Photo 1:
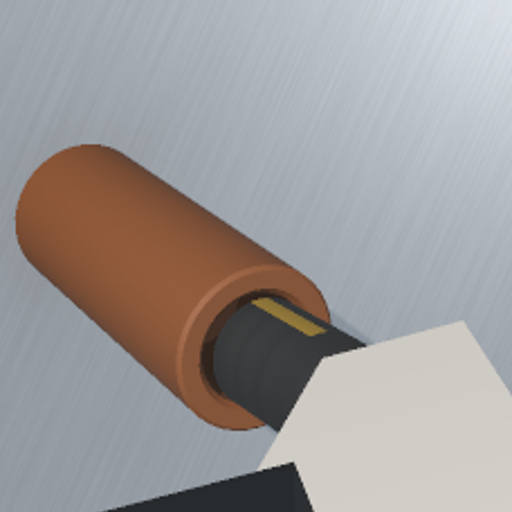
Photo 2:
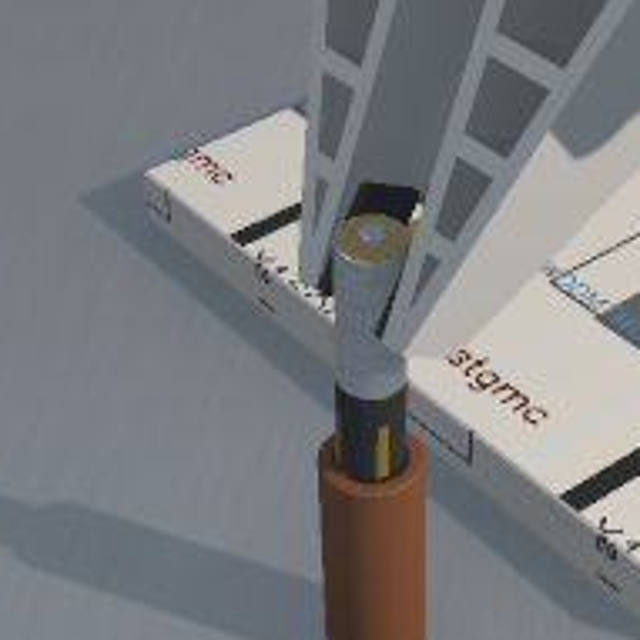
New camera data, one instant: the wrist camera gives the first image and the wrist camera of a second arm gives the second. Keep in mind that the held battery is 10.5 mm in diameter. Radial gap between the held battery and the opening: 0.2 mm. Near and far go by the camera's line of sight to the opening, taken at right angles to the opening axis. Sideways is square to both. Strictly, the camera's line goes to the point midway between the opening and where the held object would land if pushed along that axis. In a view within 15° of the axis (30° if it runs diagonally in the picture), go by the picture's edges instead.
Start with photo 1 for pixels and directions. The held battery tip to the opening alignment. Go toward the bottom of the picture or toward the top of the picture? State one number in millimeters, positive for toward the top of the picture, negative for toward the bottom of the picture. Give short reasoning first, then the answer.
Tip at [261, 351], opening at [257, 350]
Gap along the axis ≈ 0.5 mm
Pushed straight in, it lands at [258, 349]
Its miss has a component of 1.4 px toward the top of the picture
Scale that way ≈ 10.85 px/mm
Offset = 1.4 / 10.85 = 0.1 mm
Final answer: -0.1
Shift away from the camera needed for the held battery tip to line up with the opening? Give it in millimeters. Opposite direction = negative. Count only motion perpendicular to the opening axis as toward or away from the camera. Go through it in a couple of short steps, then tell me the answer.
Photo 1: tip at [261, 351], opening at [257, 350]
Photo 2: tip at [370, 454], opening at [370, 456]
Let g be the gap along the axis, d the offset away from photo 1's camera, and s the offset downward in photo 1
s ≈ -0.1 mm
In photo 1 it looks 0.4 mm out along the axis: 0.59 g + 0.81 d = 0.4
In photo 2 it looks -0.1 mm across the axis (right is positive): -0.89 d + 0.45 s = -0.1
Solving: g = 0.6 mm, d = 0.1 mm
Final answer: -0.1
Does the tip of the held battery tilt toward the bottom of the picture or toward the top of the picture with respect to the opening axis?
Down
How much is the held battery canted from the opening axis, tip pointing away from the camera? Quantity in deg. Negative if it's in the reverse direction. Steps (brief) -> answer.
Tip at [261, 351]
10 mm back along its center line: [315, 384]
If it were straight, that would be at [315, 393]
The difference has a component of 5.0 px nearer to the camera
At about 8.98 px/mm, that's 5.0 / 8.98 = 0.6 mm
Its tail end leans asin(0.6 / 10) = 3° that way, so its tip points further from the camera
Final answer: 3
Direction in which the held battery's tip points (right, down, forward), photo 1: [-0.48, -0.18, 0.86]
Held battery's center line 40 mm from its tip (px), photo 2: [372, 259]
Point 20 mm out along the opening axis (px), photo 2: [368, 357]
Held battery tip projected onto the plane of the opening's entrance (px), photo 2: [370, 457]
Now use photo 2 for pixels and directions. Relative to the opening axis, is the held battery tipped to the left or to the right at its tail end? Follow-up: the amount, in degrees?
Right, 1°
